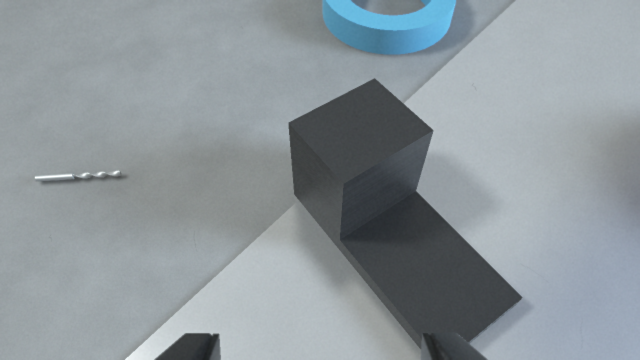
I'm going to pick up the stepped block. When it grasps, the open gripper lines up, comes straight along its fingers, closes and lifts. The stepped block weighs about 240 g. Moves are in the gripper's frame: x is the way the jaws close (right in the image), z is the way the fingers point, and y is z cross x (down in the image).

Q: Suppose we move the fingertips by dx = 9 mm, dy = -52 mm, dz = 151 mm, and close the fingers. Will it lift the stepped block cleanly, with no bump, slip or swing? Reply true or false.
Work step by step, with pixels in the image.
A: Open fingertips: (293, 82) and (383, 82)
Their height above the table: 90 mm
Way in: clear.
Between the pads: nothing. They close 24 mm to the side of it.
Answer: false
